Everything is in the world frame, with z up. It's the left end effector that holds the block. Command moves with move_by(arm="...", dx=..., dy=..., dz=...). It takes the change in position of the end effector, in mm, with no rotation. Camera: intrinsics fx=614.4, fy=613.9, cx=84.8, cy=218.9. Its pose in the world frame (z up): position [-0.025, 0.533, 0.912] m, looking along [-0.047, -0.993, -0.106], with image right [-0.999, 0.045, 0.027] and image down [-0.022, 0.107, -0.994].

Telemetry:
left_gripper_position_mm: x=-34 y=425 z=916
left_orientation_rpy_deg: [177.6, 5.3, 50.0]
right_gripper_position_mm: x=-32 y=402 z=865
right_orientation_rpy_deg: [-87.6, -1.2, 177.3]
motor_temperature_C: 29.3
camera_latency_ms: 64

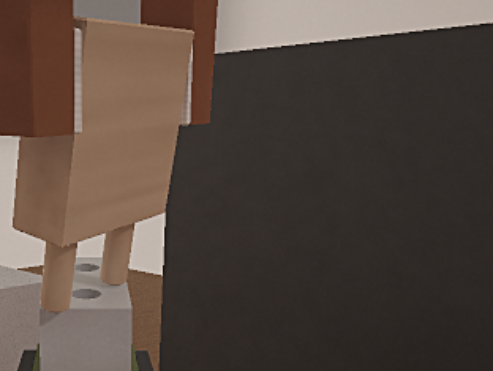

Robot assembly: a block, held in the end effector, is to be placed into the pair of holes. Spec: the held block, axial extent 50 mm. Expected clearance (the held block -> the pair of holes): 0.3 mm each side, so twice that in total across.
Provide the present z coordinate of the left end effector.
916 mm
